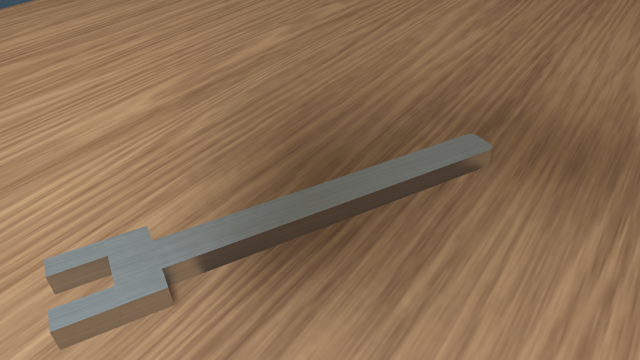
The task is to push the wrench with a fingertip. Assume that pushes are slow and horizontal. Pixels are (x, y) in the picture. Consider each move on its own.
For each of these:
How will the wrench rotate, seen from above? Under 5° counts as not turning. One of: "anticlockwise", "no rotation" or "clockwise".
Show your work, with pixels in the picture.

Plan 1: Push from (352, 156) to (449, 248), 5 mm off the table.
Center of mass: (284, 218)
Looking along the push, its line passes 58 mm left of the center of mass.
Pushing on the left turns it clockwise.
Answer: clockwise

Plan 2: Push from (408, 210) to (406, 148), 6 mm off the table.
Center of mass: (284, 218)
Looking along the push, its line passes 61 mm right of the center of mass.
Pushing on the right turns it counterclockwise.
Answer: anticlockwise

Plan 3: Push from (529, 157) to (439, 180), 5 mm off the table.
Center of mass: (284, 218)
Looking along the push, its line passes 1 mm left of the center of mass.
That leaves almost no lever to turn it.
Answer: no rotation
